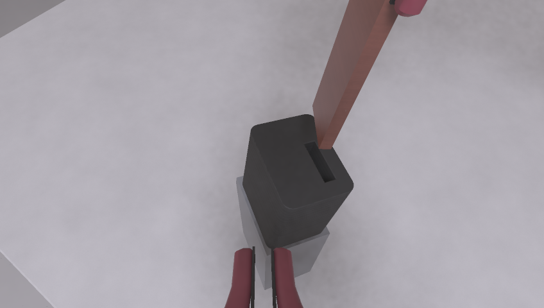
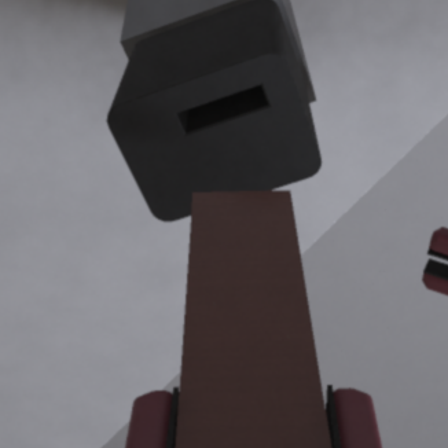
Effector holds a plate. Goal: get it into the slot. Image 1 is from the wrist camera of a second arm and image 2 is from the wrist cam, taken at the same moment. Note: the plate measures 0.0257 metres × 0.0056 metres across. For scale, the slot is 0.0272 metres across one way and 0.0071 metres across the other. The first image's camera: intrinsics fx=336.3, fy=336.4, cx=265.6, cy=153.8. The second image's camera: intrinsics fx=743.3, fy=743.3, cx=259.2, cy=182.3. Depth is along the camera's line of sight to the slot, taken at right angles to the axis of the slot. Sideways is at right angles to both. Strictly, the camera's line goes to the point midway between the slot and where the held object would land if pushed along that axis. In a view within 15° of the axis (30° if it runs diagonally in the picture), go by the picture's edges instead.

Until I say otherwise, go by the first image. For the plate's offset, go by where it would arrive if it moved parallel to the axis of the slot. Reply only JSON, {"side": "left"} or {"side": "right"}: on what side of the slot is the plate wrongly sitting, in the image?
{"side": "left"}

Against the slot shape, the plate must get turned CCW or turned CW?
CCW

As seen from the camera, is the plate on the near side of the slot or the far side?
near

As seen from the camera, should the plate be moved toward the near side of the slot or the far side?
far

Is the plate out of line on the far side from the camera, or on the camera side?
On the camera side, 9.5 mm.
